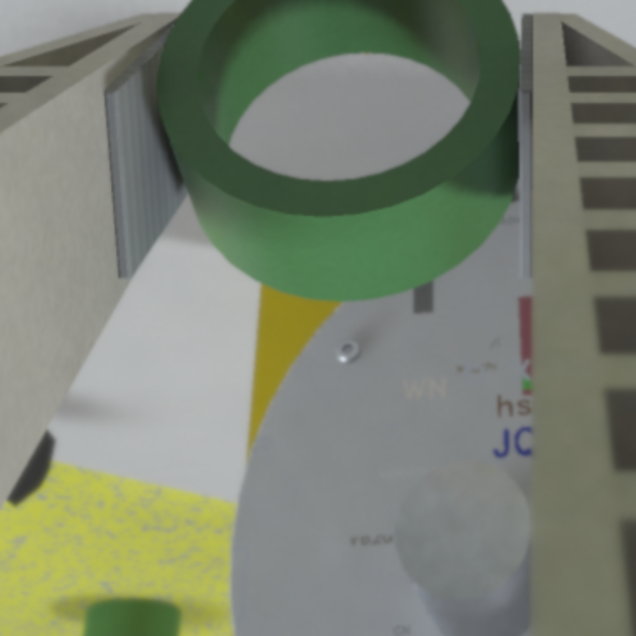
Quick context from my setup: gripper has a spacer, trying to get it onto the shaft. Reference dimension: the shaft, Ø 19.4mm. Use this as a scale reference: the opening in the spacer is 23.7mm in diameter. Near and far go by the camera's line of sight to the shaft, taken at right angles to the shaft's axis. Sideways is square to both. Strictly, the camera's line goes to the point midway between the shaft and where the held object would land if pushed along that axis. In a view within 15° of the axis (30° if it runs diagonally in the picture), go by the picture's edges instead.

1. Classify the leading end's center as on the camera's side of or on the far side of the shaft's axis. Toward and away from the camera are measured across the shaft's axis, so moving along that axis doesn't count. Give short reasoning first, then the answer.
Leading end at (356, 154), shaft at (462, 528)
Gap along the axis ≈ 90.4 mm
Pushed straight on, it lands at (478, 500)
Its miss has a component of 19.1 px away from the camera
Scale that way ≈ 6.92 px/mm
Offset = 19.1 / 6.92 = 2.8 mm
Answer: far side
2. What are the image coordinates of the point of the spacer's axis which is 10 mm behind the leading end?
(344, 88)
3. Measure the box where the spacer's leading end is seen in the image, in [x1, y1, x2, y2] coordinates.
[188, 27, 520, 301]
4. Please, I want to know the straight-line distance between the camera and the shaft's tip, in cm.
20.9 cm
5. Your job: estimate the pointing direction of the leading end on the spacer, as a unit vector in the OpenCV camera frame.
[0.00, 0.63, 0.78]
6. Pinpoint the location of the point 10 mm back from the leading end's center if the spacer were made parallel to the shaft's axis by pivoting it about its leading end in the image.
(334, 91)
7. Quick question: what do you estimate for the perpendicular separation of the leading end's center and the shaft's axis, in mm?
4.4
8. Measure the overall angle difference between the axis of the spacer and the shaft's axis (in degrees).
5
